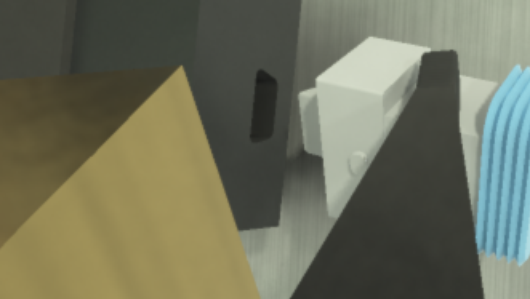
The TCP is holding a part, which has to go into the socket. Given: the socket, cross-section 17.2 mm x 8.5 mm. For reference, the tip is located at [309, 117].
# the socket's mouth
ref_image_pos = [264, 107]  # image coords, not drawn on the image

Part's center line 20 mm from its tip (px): [392, 136]
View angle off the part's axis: 60.9°
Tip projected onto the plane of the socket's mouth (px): [253, 112]
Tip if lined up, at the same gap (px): [319, 112]
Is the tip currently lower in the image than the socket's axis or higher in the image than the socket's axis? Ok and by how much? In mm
1.3 mm lower
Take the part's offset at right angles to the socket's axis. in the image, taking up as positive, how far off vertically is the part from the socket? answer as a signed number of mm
-1.3 mm
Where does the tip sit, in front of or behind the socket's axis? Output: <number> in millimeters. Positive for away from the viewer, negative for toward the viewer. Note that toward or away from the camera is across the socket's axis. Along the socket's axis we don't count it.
-4.0
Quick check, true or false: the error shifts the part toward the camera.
True
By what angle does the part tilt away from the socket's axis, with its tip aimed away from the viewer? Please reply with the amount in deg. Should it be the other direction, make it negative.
-3.4
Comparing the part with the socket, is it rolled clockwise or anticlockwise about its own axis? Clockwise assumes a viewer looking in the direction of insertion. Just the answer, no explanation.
Anticlockwise
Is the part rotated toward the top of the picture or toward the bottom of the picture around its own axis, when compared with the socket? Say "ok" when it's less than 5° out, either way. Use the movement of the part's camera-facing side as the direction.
Down
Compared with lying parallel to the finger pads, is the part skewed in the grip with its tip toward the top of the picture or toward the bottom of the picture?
Up
